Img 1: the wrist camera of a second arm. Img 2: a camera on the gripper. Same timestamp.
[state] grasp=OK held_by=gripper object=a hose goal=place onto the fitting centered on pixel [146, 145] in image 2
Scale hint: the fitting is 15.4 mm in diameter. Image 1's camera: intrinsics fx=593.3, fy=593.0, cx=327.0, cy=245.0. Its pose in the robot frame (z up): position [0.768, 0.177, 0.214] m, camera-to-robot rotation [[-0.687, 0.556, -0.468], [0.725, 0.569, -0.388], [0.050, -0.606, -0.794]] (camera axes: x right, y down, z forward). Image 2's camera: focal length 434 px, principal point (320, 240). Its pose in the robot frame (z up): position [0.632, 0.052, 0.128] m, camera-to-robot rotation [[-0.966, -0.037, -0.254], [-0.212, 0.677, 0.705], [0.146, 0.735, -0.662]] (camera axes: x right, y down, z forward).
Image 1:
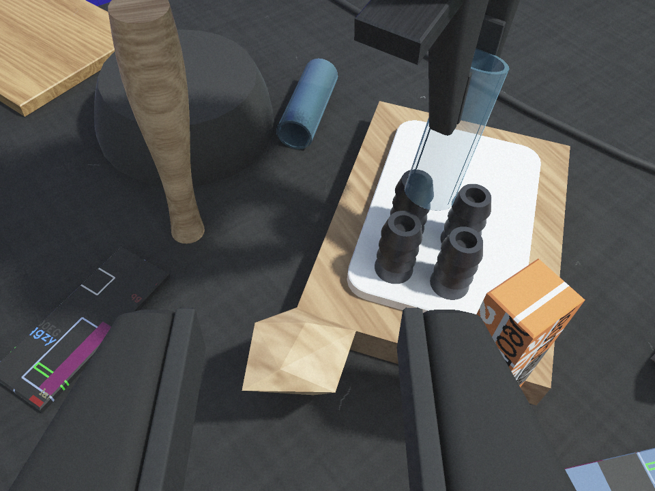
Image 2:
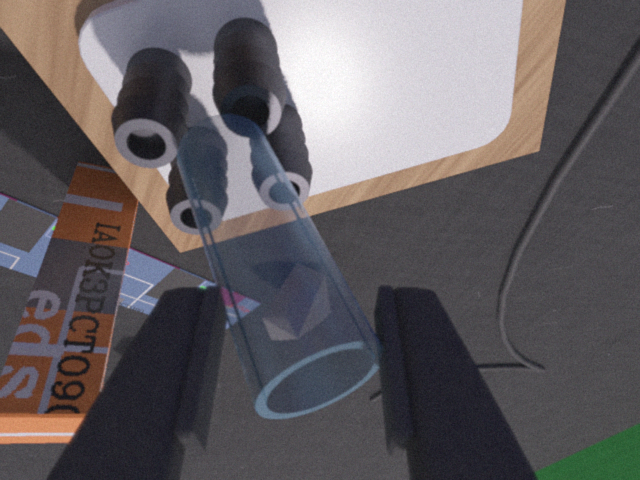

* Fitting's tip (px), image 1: (404, 223)
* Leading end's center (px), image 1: (428, 195)
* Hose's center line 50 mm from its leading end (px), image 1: (476, 69)
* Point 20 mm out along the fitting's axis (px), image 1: (413, 185)
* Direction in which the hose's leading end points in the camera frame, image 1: [-0.19, 0.74, 0.64]
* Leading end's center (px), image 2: (223, 153)
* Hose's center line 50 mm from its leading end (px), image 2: (313, 362)
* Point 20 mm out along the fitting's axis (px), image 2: (133, 212)
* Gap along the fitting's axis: 2.4 mm
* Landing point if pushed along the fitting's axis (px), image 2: (223, 147)
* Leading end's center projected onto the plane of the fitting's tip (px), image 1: (427, 199)
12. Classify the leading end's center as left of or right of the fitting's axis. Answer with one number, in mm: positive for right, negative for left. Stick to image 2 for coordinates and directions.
+15.1
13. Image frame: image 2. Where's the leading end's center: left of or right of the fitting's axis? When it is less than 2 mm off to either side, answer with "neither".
Right
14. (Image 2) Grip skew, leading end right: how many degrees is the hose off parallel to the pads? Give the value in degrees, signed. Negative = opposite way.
-23
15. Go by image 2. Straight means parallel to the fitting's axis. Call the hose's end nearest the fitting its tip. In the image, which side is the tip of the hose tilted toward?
Left
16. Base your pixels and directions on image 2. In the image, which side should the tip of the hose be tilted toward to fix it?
Right
